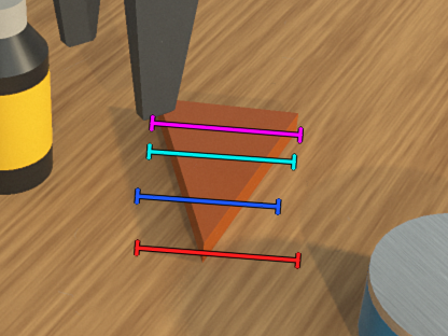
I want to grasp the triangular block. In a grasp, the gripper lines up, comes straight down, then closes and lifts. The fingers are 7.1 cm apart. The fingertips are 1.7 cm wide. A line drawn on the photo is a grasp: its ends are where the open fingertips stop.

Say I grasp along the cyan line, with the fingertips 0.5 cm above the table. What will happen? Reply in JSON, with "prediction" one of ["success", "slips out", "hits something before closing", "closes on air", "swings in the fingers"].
{"prediction": "success"}
